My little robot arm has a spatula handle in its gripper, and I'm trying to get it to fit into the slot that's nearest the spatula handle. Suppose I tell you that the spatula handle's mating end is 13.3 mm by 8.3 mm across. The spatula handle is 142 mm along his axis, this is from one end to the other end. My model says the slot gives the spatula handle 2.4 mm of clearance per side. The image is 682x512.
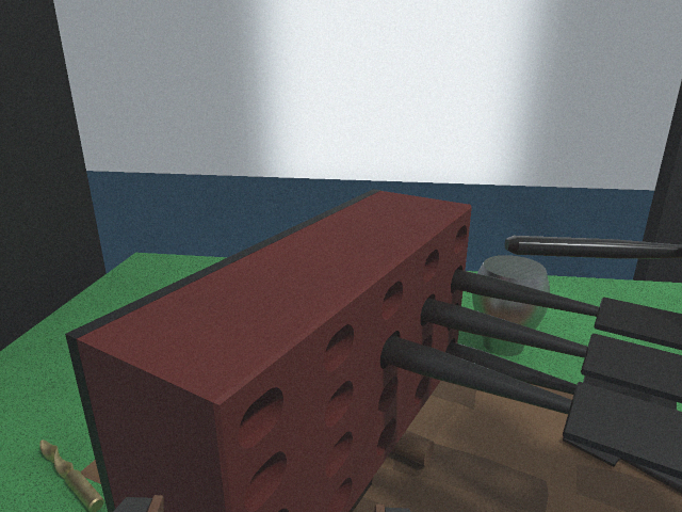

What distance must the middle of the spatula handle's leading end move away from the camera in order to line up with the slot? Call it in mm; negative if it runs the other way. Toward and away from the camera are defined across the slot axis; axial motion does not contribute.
-0.5

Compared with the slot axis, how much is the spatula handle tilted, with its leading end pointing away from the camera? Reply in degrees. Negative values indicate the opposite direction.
-26

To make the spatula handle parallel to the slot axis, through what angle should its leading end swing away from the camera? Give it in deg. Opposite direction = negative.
26

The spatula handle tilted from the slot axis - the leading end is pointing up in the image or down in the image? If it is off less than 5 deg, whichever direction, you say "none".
Down

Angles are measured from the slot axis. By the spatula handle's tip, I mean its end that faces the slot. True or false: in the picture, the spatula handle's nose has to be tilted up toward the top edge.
True

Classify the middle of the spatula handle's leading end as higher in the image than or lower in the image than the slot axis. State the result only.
Higher

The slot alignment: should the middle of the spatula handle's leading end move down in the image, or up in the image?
Down

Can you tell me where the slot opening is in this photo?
[460, 239]

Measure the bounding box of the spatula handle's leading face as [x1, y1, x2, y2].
[504, 238, 508, 250]

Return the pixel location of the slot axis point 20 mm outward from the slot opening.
[500, 247]

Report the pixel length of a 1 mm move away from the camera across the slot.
0.6

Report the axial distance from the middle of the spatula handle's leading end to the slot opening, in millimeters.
22.5 mm

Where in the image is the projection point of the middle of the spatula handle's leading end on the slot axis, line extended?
[505, 248]

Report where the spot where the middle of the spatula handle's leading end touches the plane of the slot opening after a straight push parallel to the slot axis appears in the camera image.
[461, 236]
